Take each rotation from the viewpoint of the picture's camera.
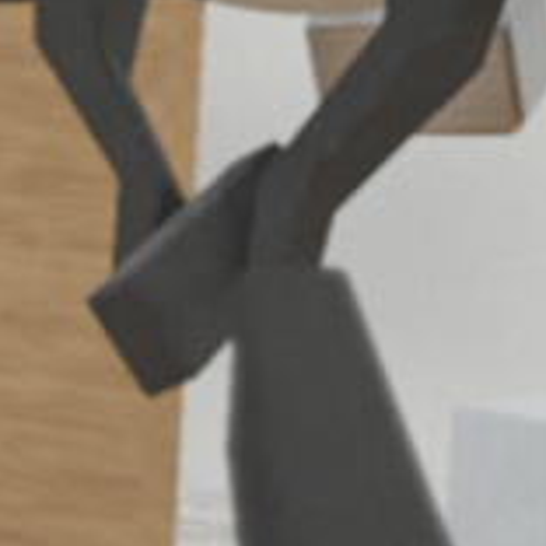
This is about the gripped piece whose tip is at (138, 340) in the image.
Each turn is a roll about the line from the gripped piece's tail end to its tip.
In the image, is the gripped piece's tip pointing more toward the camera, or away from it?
Toward
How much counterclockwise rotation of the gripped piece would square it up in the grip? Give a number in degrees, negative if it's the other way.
-25.5
